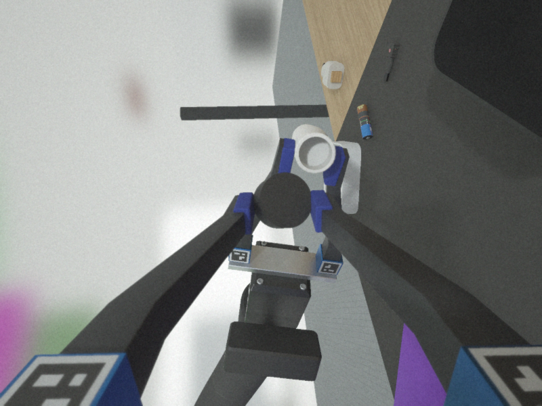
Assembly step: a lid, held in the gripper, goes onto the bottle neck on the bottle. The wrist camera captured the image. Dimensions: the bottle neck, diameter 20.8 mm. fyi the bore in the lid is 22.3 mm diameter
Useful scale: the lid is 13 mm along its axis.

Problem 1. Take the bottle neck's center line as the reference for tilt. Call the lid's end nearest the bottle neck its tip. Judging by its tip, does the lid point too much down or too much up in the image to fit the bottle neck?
down
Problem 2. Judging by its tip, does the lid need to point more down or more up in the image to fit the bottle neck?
up
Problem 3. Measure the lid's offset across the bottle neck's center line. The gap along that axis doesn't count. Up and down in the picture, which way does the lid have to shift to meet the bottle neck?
Up
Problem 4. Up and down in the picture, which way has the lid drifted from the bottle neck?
Down
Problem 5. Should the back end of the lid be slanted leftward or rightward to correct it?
It should be slanted leftward.
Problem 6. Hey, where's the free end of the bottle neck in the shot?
(315, 153)
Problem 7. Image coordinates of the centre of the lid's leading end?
(277, 202)
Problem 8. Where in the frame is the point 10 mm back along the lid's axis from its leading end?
(284, 200)
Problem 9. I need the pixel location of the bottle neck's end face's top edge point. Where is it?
(316, 133)
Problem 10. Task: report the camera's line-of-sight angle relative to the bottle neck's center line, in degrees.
8°
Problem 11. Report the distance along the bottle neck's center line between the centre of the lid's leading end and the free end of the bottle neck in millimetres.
Unclear when looking along the axis: roughly 3 to 18 mm. A look from the side would settle it.
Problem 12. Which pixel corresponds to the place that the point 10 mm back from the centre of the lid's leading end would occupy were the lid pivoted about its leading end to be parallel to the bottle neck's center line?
(276, 208)
